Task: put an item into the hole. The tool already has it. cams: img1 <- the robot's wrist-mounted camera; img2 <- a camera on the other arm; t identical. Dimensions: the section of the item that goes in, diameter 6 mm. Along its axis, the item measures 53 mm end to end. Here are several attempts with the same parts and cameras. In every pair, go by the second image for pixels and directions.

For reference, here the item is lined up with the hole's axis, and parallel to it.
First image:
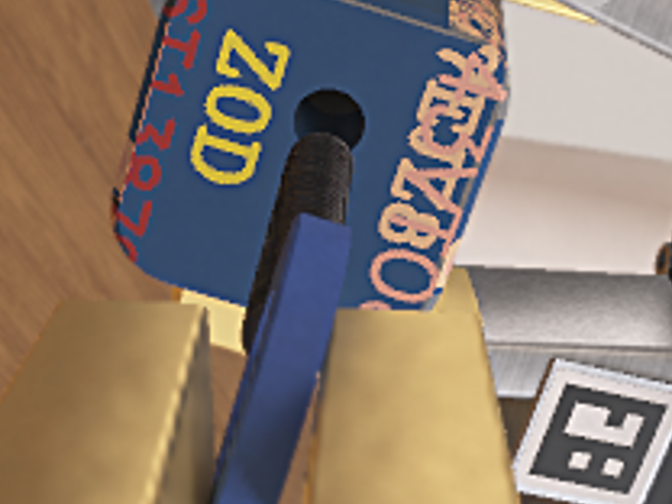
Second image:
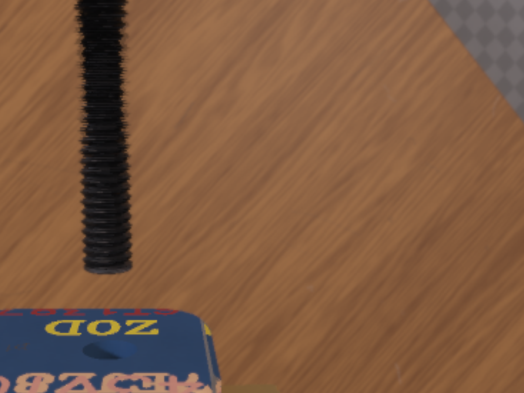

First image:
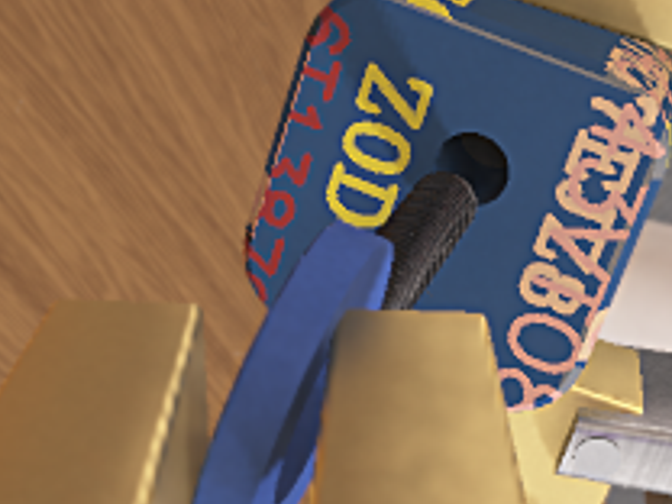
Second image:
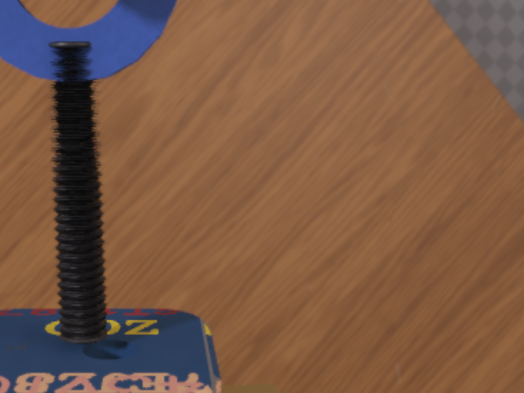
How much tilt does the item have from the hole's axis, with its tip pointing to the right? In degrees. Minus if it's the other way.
0
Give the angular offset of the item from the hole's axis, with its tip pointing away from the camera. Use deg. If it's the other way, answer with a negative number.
-1
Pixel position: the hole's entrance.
(110,349)

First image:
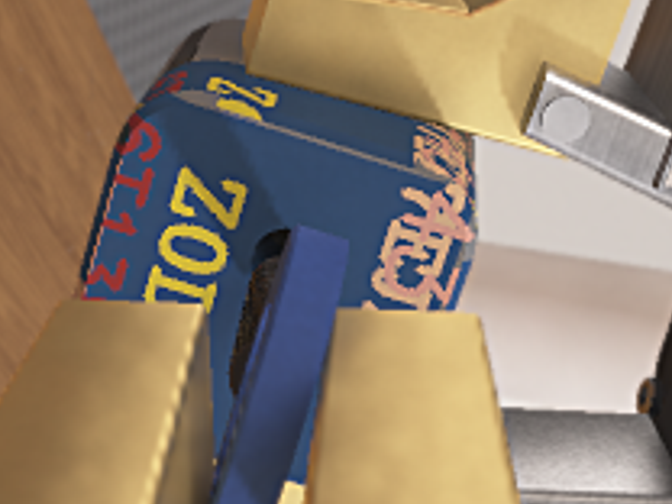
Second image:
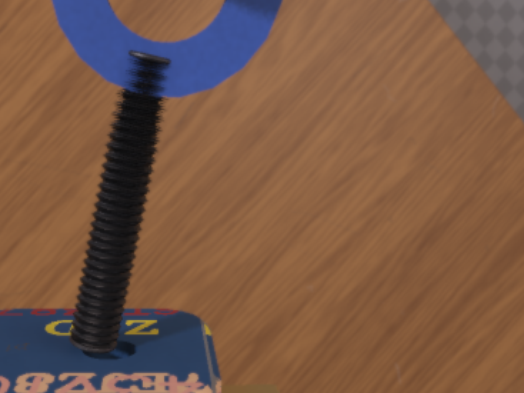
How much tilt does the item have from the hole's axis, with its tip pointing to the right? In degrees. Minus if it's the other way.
-12
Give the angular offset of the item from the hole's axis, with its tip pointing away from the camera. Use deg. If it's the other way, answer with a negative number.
2
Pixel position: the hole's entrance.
(110,349)

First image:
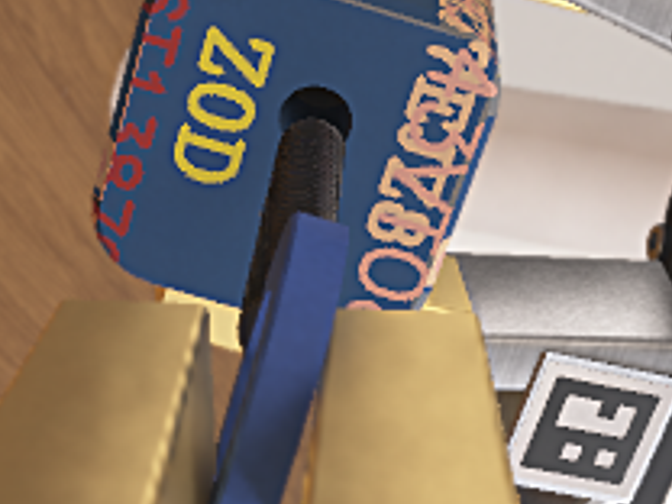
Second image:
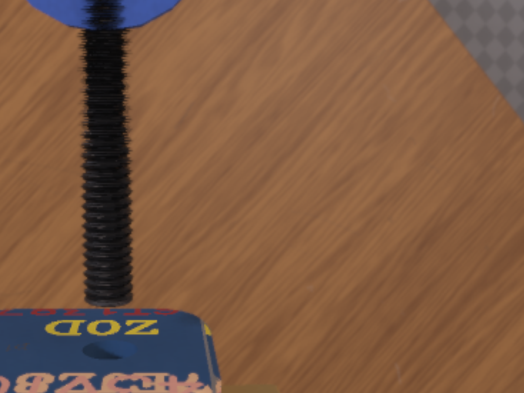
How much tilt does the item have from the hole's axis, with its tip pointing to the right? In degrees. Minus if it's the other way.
-1
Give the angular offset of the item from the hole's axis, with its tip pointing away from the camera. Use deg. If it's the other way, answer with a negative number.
0
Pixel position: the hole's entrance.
(110,349)

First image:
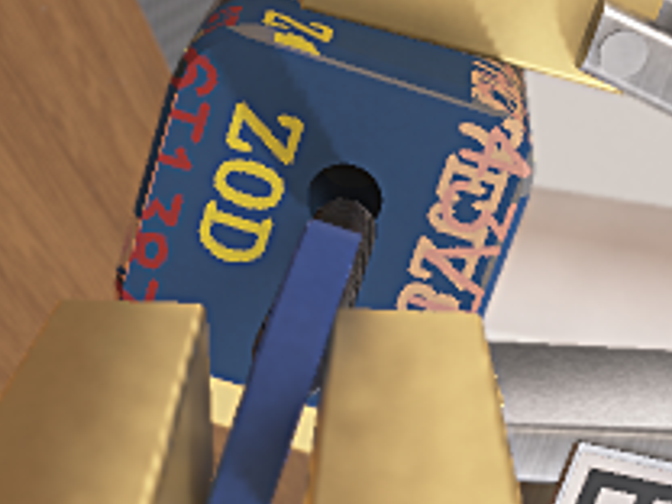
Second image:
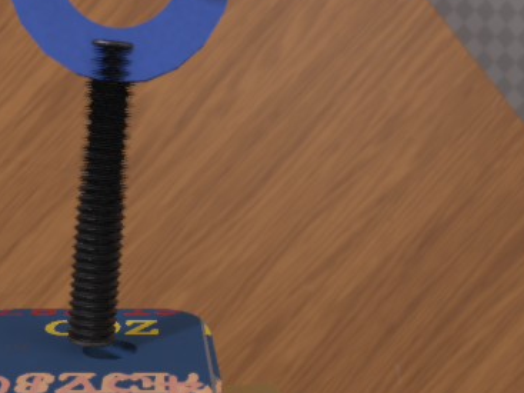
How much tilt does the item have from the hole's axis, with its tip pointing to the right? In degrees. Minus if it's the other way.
-6
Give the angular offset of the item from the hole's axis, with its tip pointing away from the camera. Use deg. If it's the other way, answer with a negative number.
-3
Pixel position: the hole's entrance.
(110,349)
